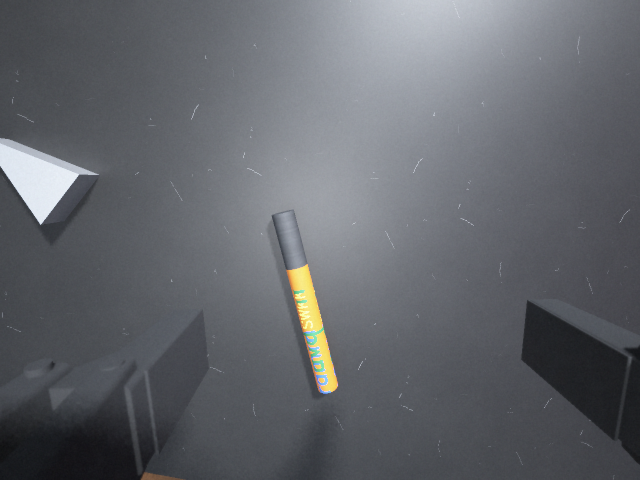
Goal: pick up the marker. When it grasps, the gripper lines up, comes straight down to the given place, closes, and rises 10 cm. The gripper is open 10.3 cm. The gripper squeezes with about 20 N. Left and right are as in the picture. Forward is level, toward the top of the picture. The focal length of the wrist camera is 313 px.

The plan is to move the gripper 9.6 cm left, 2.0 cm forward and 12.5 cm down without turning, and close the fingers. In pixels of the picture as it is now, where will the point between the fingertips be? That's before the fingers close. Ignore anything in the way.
(202, 223)

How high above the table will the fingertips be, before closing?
0.9 cm

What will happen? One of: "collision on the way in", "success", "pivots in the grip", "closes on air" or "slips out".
collision on the way in
